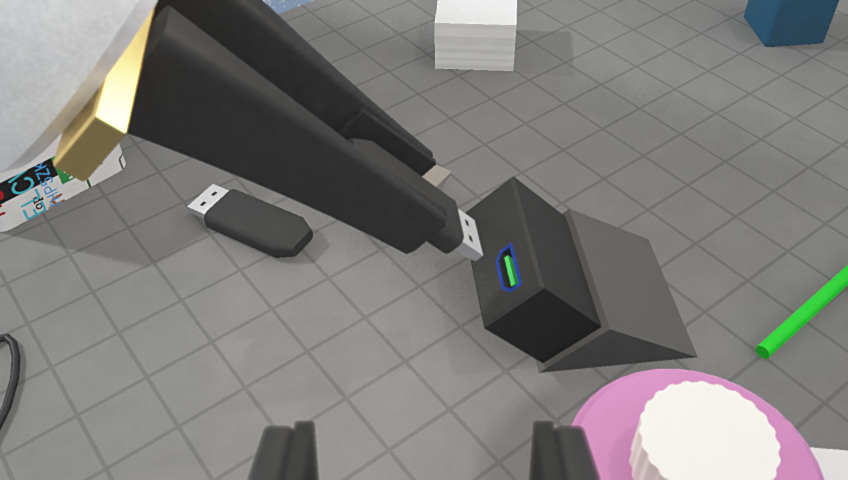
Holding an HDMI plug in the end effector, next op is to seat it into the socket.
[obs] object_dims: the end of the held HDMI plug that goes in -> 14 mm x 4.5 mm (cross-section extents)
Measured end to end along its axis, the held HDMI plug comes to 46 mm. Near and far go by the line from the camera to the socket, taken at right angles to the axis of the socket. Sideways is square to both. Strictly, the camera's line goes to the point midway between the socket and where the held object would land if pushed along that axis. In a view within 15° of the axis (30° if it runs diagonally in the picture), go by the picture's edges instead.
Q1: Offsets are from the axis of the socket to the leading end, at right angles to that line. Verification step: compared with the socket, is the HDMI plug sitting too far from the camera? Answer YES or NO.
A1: NO
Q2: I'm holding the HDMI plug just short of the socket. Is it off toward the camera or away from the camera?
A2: It's off toward the camera.
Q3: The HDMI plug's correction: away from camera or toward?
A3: Away from the camera.
